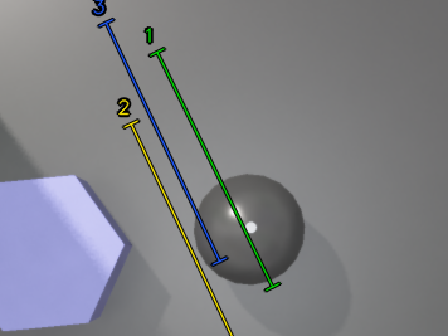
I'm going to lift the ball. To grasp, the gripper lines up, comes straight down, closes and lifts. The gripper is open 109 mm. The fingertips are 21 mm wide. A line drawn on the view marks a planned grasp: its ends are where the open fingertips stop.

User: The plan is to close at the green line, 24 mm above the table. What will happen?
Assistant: It's held firmly, and lifts cleanly.
